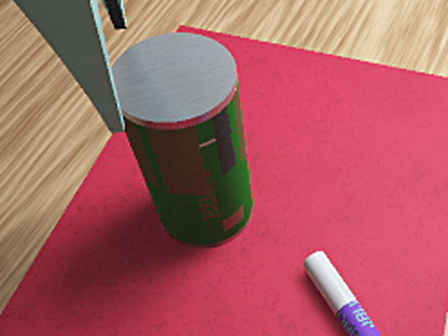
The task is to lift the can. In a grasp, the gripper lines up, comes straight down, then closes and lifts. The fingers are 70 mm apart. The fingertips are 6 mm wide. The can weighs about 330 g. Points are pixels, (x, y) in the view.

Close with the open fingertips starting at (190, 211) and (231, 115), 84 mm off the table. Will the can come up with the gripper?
No
